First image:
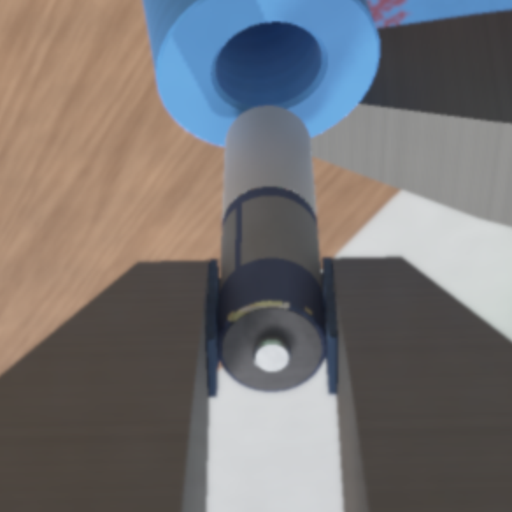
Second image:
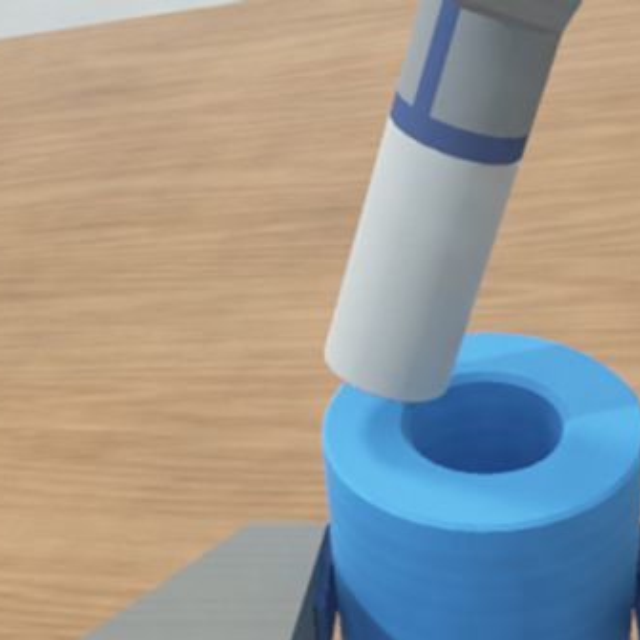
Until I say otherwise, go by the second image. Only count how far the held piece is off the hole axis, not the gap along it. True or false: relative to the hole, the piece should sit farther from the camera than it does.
False

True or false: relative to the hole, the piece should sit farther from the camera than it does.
False

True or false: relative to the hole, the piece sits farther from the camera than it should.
True

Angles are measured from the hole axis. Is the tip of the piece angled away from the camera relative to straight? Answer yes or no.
no

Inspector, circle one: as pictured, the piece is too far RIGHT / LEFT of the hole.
Left

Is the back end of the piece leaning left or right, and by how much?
Right, 17°
